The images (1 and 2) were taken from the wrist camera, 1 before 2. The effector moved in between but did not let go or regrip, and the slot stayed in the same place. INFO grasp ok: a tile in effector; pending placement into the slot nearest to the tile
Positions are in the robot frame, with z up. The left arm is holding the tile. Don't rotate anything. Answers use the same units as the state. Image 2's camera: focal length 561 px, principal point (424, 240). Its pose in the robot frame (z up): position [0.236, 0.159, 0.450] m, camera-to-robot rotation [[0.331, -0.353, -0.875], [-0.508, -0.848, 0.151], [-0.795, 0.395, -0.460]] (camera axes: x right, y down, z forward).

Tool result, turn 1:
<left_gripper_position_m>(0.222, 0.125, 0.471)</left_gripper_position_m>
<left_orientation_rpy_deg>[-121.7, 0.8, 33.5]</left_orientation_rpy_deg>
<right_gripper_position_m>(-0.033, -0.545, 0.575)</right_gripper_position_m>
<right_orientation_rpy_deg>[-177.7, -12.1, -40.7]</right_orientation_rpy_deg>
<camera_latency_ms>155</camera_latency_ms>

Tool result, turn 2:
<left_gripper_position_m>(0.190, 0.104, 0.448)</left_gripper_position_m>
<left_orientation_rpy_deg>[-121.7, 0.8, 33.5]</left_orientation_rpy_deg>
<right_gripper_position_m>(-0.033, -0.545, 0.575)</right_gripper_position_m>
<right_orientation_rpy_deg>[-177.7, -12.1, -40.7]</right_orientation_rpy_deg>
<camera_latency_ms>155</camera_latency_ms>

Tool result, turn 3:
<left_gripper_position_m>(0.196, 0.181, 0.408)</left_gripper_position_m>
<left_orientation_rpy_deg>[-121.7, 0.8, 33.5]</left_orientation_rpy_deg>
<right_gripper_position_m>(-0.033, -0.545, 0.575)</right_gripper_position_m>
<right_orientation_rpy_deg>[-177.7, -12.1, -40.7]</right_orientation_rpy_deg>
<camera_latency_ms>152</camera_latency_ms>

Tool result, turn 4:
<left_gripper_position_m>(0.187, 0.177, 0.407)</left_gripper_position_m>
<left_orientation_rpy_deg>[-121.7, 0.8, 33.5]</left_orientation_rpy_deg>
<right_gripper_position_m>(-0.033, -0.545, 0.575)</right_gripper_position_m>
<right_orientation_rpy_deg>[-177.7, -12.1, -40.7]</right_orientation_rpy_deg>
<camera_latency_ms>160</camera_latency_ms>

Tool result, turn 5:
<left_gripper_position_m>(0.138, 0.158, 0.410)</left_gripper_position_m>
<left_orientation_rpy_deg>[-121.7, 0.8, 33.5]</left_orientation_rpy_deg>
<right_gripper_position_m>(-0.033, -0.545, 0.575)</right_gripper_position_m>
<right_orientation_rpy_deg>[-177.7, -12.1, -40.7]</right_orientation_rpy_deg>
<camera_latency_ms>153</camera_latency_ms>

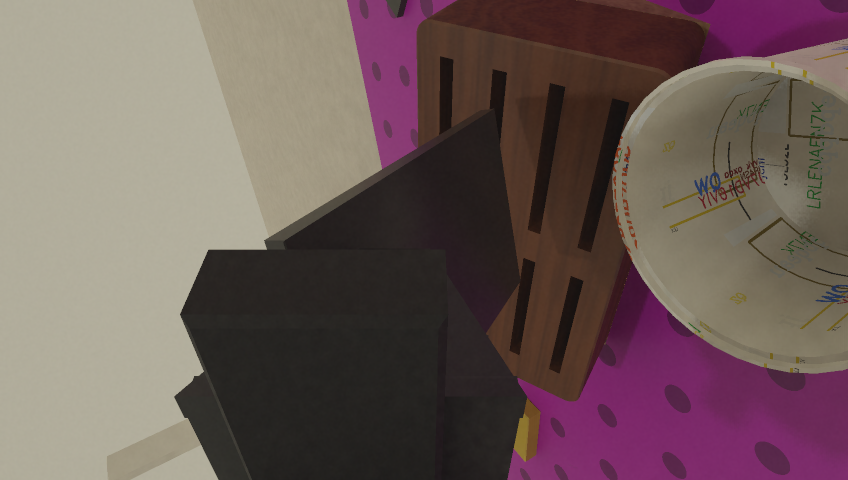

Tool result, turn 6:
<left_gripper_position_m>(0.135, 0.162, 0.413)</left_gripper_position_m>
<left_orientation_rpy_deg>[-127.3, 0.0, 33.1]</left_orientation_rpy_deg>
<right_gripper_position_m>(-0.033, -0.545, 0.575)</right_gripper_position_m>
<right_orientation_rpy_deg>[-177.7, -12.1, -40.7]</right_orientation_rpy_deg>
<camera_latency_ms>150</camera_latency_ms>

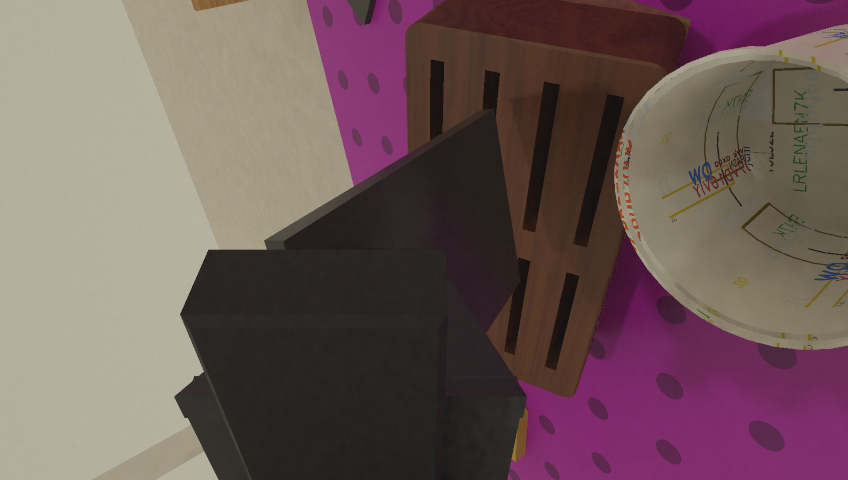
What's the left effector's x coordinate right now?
0.135

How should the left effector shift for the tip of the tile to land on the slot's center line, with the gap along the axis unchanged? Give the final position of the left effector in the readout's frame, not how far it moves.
(0.139, 0.160, 0.411)
